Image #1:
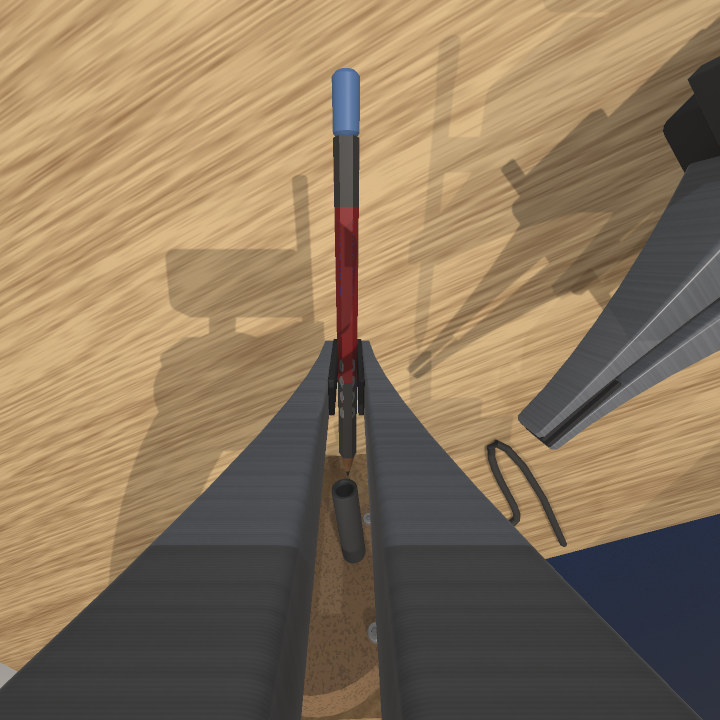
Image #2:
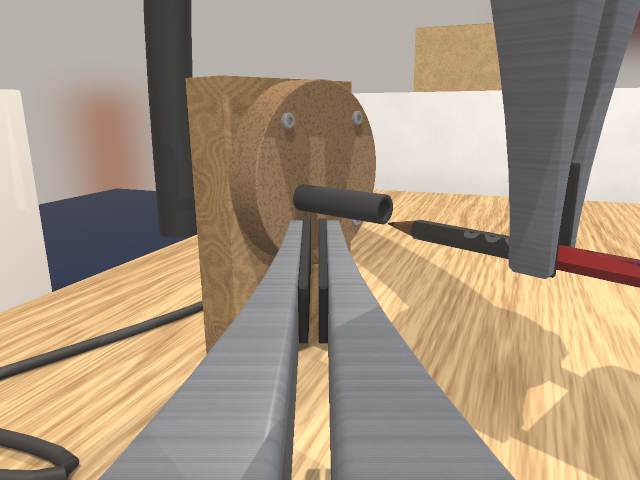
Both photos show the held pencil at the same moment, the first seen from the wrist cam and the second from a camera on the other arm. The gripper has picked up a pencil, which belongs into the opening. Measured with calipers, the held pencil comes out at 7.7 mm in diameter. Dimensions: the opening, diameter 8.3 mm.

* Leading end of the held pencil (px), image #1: (347, 475)
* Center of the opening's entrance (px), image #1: (344, 488)
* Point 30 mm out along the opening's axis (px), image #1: (336, 436)
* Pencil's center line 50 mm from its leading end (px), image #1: (347, 381)
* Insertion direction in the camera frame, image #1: [0.10, 0.91, 0.41]
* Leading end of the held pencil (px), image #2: (388, 223)
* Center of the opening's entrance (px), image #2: (385, 209)
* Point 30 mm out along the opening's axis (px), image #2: (455, 219)
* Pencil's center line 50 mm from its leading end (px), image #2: (510, 247)
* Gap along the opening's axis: 3 mm
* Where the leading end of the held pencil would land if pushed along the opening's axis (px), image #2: (382, 222)
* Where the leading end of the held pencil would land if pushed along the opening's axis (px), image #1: (348, 479)
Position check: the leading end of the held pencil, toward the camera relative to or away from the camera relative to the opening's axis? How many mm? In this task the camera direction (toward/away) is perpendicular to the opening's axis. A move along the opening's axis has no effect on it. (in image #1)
Away, 5 mm
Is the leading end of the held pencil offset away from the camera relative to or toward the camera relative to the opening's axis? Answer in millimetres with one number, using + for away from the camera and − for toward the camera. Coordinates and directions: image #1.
5
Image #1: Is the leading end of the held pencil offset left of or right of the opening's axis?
Right
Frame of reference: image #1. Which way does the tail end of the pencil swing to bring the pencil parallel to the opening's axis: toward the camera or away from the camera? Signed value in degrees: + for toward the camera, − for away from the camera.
-1
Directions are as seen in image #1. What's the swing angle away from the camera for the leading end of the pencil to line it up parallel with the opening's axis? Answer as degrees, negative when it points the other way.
-1
